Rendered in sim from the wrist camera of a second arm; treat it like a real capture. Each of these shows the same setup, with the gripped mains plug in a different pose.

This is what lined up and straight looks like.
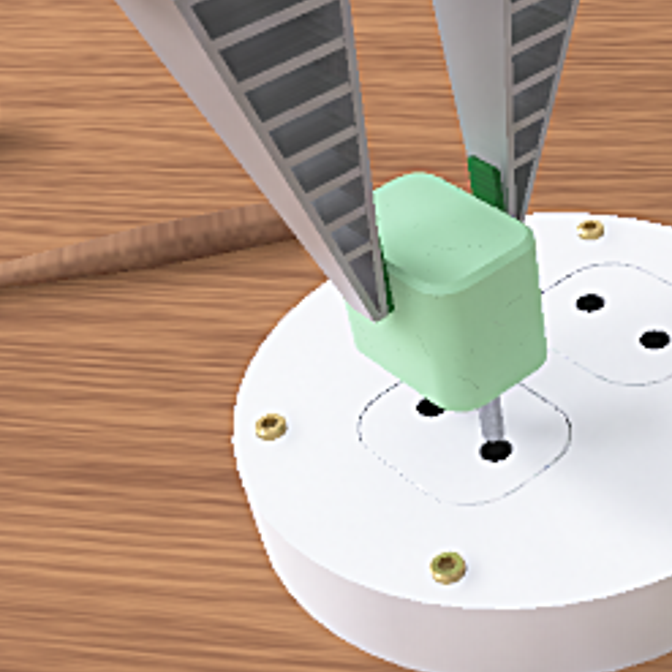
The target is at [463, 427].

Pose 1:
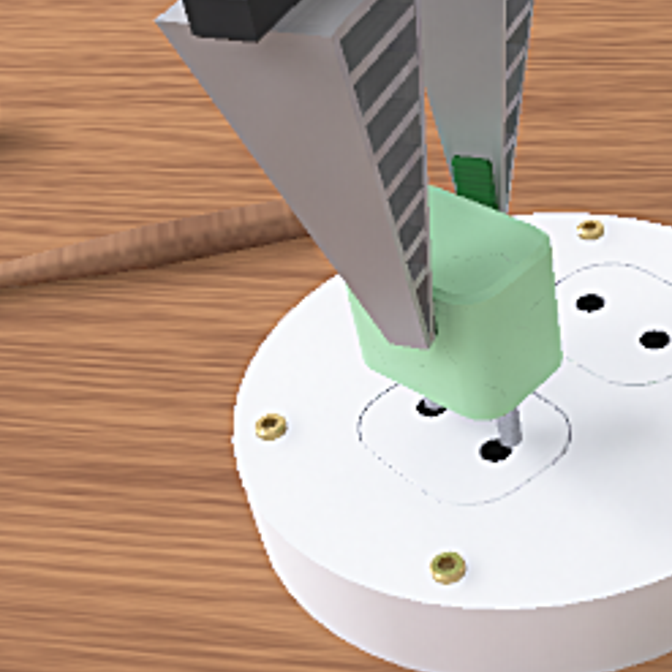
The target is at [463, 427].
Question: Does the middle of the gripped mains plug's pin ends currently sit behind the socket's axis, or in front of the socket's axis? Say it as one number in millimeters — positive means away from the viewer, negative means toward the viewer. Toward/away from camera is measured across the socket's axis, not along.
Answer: -2.0

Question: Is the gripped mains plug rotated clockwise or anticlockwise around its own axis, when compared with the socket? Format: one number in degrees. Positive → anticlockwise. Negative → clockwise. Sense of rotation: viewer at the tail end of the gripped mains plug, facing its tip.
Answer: 8

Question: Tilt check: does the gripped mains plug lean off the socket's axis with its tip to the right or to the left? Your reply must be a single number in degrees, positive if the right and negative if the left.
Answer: 0

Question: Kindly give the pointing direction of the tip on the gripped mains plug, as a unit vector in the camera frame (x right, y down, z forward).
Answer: [0.07, 0.73, 0.68]

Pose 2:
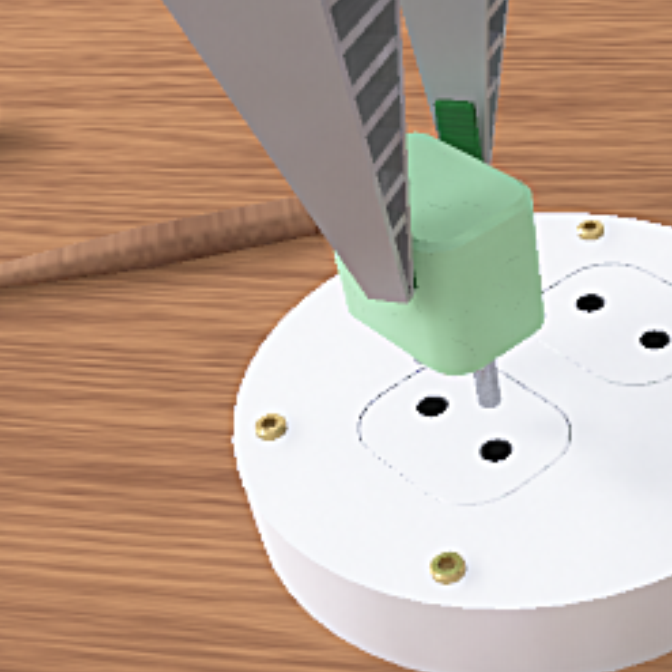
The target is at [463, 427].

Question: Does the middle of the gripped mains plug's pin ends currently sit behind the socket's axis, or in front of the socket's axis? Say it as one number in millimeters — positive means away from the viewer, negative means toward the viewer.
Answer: 0.2

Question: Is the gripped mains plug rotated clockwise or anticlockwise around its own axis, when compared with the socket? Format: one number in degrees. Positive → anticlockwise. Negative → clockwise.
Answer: 0

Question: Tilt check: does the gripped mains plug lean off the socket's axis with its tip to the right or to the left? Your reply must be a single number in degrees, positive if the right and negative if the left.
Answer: 0

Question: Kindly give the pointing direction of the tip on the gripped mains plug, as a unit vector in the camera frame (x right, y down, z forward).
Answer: [0.07, 0.73, 0.68]

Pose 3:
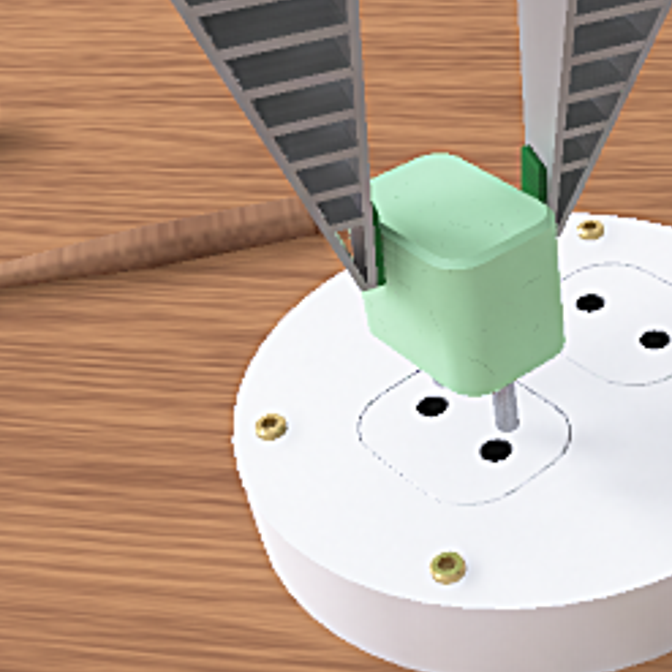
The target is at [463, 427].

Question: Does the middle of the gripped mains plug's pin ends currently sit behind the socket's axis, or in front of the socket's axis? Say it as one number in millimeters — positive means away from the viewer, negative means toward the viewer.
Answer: -4.6

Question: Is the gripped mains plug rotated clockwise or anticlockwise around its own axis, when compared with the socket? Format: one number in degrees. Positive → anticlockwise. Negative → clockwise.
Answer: -2

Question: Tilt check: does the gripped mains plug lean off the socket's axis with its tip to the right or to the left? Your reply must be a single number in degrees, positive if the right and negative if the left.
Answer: -1

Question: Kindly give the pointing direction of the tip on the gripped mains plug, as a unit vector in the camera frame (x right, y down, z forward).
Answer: [0.06, 0.76, 0.65]

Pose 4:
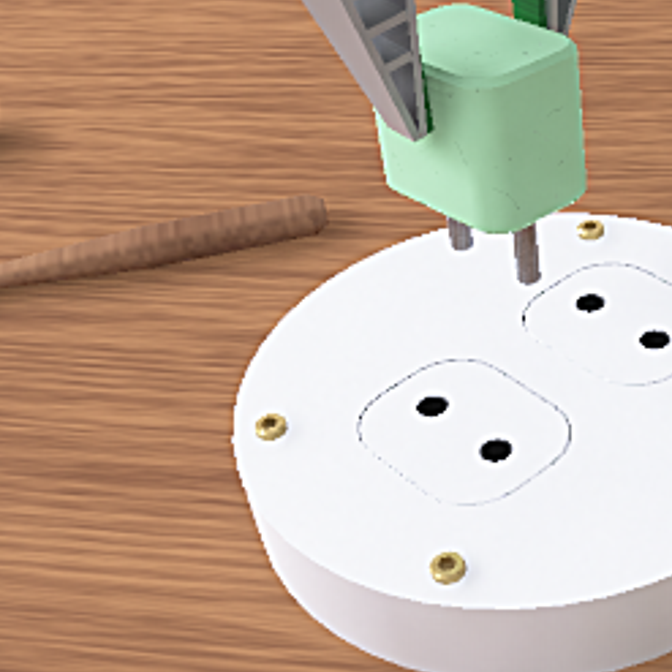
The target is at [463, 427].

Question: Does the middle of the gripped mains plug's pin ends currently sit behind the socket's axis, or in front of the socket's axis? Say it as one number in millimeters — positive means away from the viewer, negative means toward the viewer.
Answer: 11.8

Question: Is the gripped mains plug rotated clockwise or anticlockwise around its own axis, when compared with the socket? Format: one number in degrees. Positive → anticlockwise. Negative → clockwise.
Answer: 0

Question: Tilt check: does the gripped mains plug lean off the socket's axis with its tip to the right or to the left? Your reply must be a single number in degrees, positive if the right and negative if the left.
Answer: -1

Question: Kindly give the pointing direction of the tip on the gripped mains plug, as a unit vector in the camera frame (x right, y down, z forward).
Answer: [0.06, 0.79, 0.61]

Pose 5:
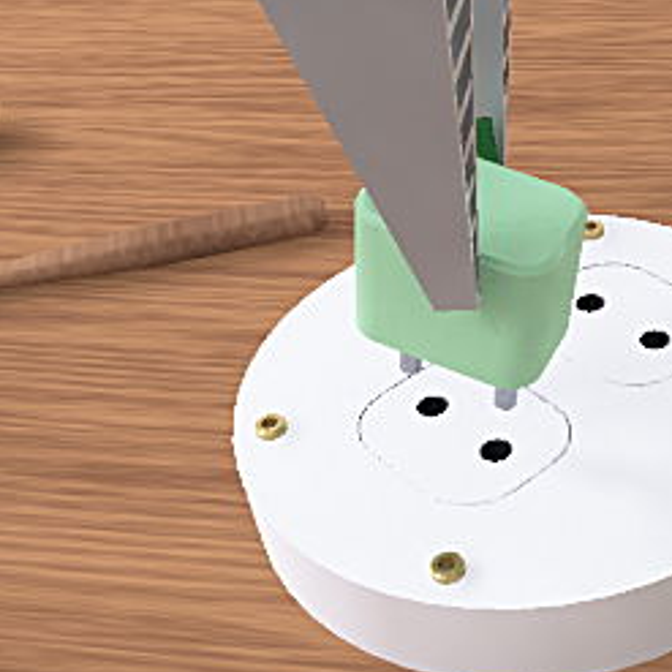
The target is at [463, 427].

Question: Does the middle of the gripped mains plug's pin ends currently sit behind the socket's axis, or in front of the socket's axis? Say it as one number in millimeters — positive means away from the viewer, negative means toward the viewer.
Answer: -3.6

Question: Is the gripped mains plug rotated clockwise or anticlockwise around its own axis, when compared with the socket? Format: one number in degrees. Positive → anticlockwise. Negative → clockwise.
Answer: 25

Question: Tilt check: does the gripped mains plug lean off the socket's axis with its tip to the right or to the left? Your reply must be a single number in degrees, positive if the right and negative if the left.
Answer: -10

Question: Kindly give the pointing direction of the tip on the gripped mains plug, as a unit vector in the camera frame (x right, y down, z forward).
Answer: [-0.13, 0.67, 0.73]

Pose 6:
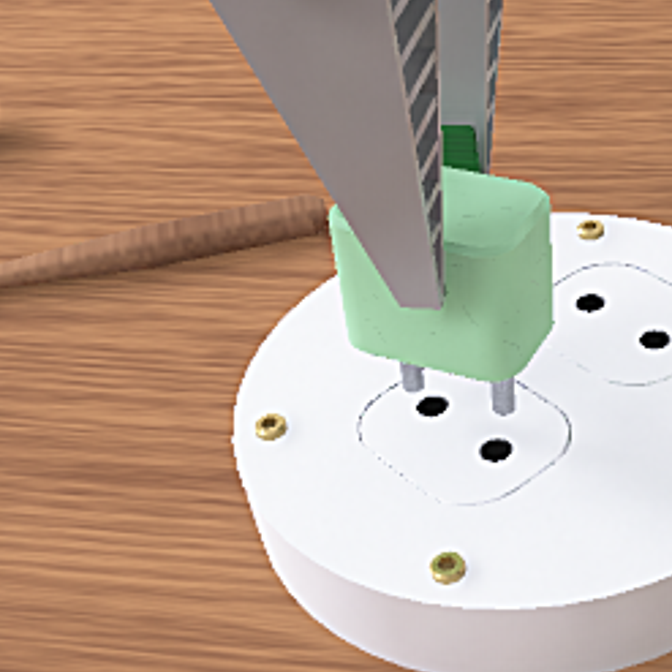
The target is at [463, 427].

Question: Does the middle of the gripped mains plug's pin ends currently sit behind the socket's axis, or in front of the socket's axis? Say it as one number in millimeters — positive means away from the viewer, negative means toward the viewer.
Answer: 0.0

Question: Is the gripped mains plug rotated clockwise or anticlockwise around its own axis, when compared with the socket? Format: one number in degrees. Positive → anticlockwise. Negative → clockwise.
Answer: 24

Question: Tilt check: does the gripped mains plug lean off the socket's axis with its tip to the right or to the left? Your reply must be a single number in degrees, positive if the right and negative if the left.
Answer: -3

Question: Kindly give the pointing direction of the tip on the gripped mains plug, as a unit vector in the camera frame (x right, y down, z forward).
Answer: [0.01, 0.76, 0.65]

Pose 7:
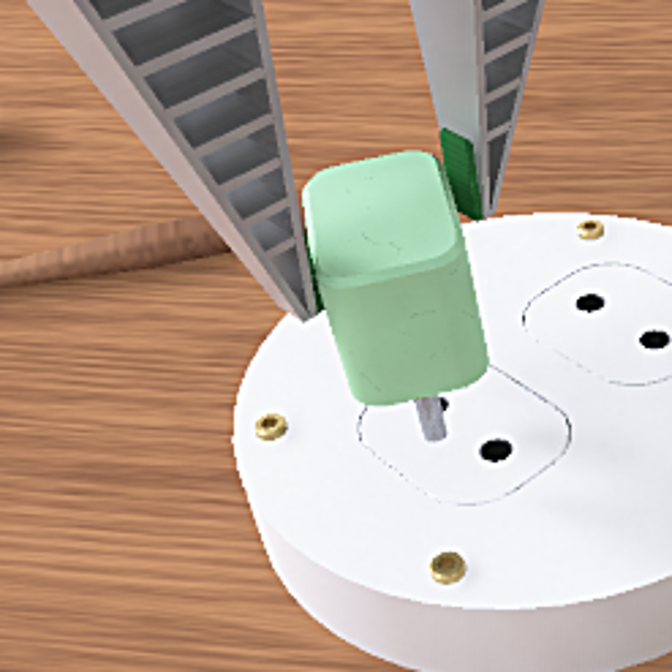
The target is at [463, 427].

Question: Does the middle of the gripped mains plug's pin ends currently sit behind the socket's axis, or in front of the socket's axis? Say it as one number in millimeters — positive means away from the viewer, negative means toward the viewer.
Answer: -3.9

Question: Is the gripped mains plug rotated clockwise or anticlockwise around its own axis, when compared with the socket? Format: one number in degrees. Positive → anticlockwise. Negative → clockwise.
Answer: -31

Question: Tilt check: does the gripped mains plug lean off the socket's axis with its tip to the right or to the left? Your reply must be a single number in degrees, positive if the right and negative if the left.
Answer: 2

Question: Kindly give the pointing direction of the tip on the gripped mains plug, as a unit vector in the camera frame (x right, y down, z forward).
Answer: [0.10, 0.71, 0.70]
